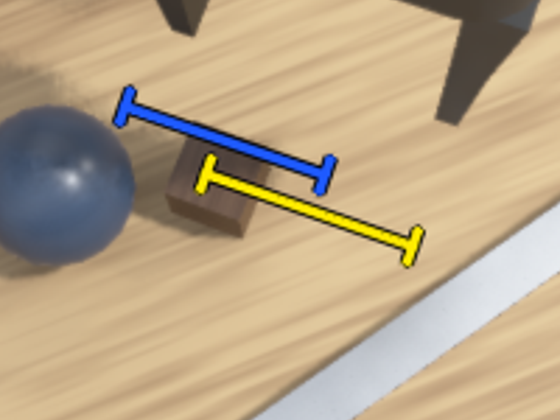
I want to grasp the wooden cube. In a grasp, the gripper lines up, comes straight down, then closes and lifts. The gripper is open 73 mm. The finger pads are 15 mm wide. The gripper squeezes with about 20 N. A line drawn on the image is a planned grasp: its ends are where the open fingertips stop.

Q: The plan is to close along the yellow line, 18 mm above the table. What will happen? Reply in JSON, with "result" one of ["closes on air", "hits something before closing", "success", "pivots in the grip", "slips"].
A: {"result": "hits something before closing"}
